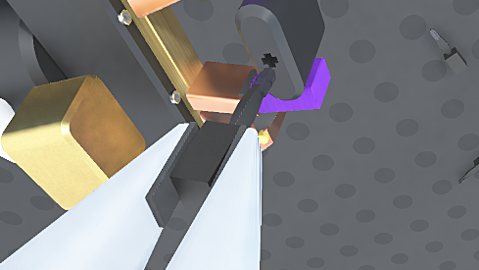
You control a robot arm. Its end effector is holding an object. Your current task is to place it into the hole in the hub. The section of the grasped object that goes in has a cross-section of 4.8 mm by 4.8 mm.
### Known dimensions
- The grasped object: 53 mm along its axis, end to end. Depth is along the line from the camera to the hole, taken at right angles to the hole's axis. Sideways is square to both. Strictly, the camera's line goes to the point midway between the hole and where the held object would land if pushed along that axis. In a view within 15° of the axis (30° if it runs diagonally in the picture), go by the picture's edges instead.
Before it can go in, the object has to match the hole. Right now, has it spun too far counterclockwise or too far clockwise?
clockwise

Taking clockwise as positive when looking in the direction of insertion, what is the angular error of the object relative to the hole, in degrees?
11.3°

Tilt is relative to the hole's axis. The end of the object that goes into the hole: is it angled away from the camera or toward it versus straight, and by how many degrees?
Toward the camera, 3.2°

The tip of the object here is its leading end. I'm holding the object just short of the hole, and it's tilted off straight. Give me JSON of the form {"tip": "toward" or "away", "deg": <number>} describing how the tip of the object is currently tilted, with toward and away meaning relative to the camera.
{"tip": "toward", "deg": 3.2}

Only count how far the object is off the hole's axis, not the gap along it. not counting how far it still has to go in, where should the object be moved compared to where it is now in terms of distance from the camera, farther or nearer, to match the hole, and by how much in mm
farther, 4.1 mm

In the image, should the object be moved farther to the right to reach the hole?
No

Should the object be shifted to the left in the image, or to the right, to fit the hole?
It should be shifted to the left.

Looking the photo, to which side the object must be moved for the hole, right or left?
Left

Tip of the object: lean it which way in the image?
Left

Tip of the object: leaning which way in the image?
Right
